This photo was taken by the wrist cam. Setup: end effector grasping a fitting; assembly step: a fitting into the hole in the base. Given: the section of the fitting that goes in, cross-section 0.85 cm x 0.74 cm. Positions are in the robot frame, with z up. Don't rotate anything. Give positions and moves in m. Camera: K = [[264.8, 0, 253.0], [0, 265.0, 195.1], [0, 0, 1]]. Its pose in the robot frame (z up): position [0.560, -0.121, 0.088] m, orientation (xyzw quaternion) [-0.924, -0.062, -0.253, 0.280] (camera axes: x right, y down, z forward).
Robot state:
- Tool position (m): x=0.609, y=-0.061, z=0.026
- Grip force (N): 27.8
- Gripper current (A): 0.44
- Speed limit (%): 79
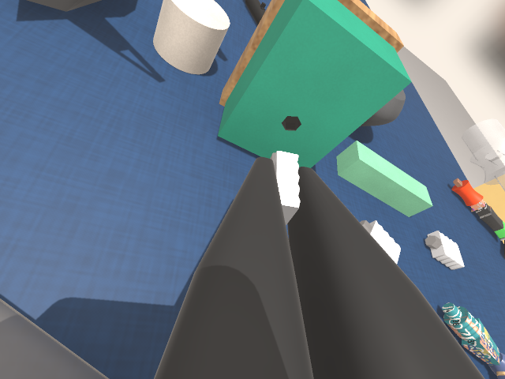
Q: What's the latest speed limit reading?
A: 79%
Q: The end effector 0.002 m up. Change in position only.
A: x=0.000, y=0.000, z=0.002
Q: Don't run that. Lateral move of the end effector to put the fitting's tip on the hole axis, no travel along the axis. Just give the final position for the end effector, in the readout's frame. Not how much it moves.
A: x=0.614, y=-0.062, z=0.027
